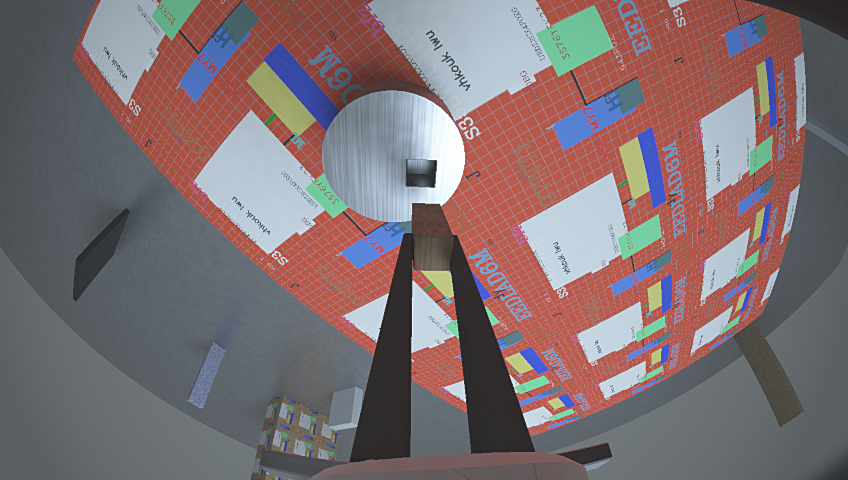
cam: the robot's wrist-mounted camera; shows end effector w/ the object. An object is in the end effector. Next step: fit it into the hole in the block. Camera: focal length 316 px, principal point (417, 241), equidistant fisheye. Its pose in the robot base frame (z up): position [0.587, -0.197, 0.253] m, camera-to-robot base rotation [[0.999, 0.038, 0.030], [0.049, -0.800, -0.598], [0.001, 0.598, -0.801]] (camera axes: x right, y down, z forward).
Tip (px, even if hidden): (425, 216)
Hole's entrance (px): (421, 173)
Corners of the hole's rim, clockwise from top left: (407, 159), (436, 161), (434, 187), (406, 186)
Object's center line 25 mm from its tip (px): (428, 228)
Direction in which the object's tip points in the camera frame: [-0.04, -0.36, 0.93]
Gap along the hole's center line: 28.6 mm
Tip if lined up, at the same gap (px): (421, 192)
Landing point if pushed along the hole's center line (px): (424, 195)
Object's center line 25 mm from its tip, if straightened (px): (426, 239)
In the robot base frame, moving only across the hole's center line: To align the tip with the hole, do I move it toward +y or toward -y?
+y
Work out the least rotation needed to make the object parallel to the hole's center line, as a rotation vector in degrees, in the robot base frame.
[16, -1, 0]
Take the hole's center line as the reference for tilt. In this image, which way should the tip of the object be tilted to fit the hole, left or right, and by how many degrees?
Right, 2.6 degrees
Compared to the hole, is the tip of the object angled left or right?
Left.
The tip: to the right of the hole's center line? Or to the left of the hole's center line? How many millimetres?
Right, 1.9 mm
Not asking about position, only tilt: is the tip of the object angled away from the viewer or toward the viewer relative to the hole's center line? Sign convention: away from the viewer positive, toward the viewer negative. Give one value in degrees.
15.6
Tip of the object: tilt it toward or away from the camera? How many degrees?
Toward, 15.6°
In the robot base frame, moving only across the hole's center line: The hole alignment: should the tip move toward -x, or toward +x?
-x
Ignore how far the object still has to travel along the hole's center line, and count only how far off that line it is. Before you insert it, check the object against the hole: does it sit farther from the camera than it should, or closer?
Farther
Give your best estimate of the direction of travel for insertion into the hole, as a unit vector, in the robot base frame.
[0.00, 0.00, -1.00]
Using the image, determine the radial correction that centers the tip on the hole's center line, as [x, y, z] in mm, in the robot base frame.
[-3.4, 17.2, 0.0]
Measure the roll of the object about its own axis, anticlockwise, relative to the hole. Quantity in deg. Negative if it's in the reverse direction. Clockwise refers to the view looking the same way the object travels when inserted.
0.4
